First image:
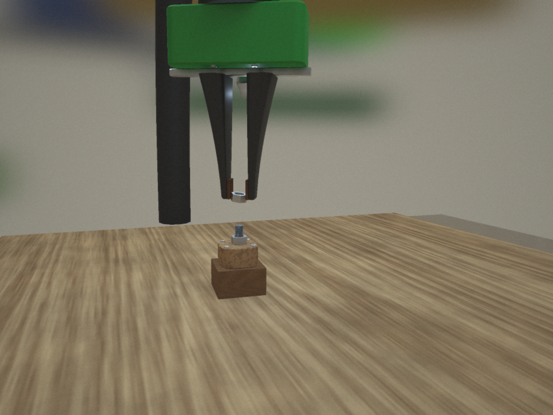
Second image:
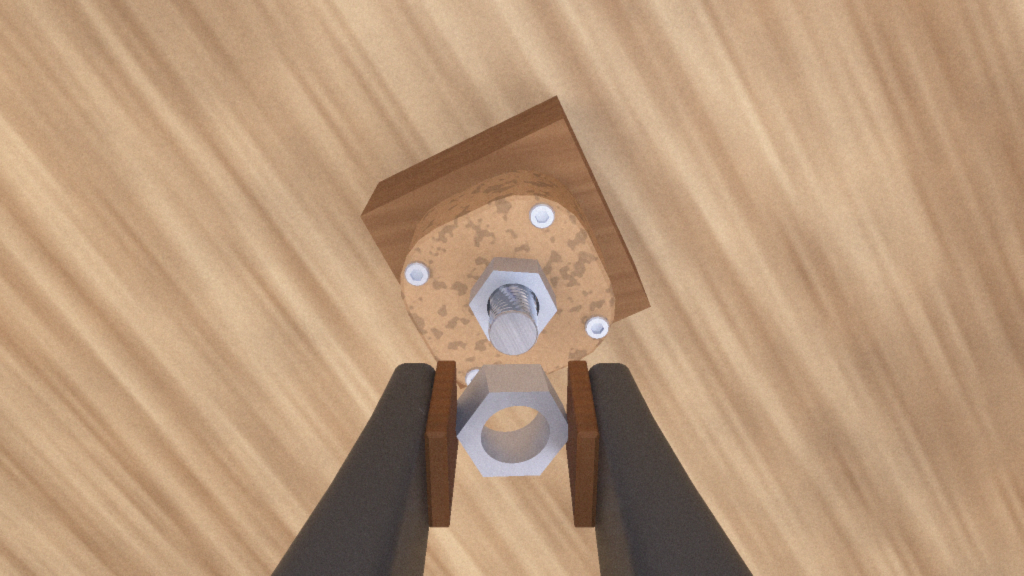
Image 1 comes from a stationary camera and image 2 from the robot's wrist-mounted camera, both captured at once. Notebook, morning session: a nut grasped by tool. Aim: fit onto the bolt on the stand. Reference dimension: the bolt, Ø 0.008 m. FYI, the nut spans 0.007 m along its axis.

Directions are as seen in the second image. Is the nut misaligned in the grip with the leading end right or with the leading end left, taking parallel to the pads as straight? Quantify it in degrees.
left, 8°
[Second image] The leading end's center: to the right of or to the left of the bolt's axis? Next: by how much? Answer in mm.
left, 1 mm
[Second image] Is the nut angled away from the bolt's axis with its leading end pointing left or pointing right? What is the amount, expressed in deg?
left, 8°
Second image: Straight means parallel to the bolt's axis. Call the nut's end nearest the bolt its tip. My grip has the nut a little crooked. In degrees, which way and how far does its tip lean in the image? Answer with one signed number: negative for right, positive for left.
8°
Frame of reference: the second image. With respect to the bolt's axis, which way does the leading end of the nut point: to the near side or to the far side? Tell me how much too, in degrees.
near side, 4°
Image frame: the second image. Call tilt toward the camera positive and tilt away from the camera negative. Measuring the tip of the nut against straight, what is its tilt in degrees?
+4°
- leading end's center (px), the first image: (238, 201)
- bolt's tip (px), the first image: (239, 224)
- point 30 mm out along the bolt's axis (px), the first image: (239, 191)
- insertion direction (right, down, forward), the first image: [-0.01, 0.99, 0.17]
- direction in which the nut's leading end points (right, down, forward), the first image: [-0.14, 0.95, 0.26]
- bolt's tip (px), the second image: (513, 334)
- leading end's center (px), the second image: (508, 404)
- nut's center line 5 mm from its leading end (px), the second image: (513, 426)
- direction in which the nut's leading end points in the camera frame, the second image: [-0.14, -0.44, 0.89]
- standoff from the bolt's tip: 22 mm
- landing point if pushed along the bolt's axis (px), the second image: (508, 334)
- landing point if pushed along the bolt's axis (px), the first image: (238, 224)
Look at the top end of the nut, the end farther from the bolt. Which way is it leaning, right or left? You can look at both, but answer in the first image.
Right
